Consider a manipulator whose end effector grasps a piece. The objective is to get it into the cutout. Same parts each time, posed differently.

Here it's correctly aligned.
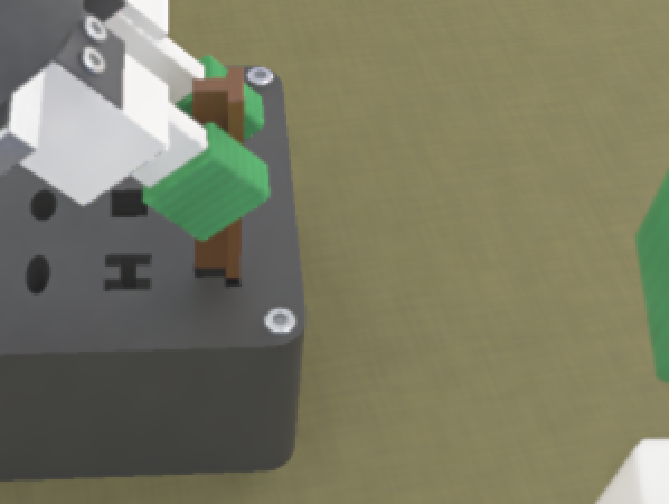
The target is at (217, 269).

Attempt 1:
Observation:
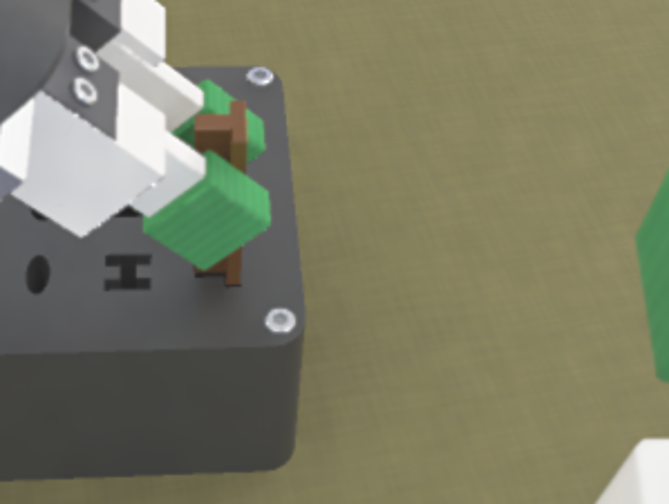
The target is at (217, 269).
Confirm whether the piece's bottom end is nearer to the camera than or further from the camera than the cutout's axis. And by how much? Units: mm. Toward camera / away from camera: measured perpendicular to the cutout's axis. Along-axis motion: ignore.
Further, 0.1 mm
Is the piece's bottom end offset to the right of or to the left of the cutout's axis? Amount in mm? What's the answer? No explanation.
0.0 mm

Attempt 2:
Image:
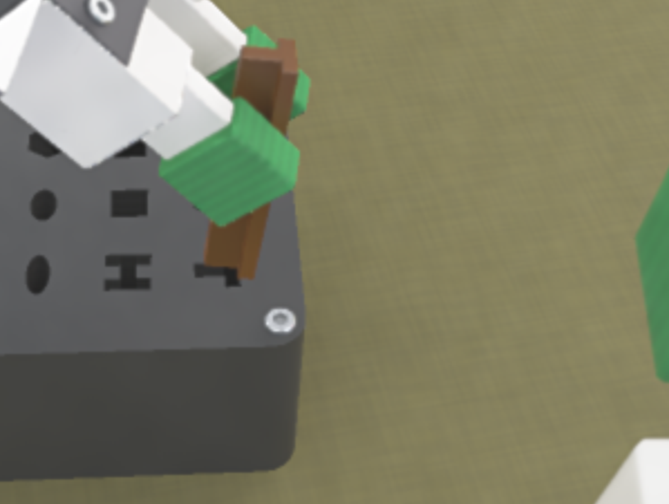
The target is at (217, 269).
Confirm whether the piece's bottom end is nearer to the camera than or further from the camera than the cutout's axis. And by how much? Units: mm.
Nearer, 15.9 mm
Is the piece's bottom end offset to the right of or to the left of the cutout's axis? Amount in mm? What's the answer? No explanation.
Right, 2.2 mm

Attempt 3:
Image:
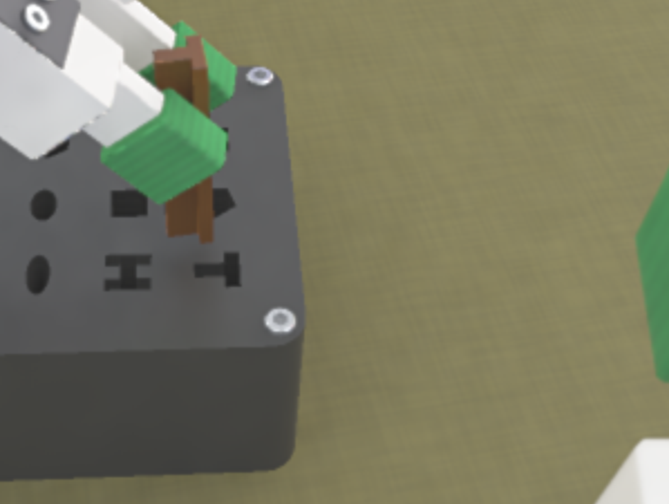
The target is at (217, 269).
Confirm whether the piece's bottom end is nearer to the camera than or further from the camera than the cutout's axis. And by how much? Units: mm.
Further, 7.1 mm
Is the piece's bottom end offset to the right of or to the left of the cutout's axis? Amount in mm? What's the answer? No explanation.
Left, 6.0 mm

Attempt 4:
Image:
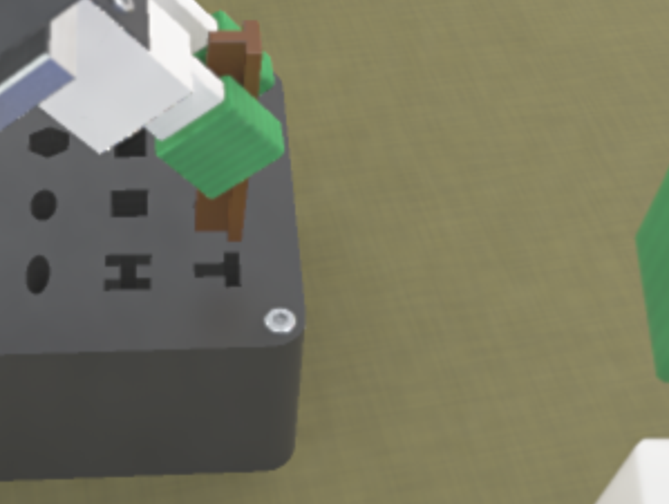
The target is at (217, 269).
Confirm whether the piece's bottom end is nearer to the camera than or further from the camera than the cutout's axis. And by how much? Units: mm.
Further, 2.0 mm
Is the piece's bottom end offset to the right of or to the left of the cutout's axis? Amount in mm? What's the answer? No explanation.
0.0 mm
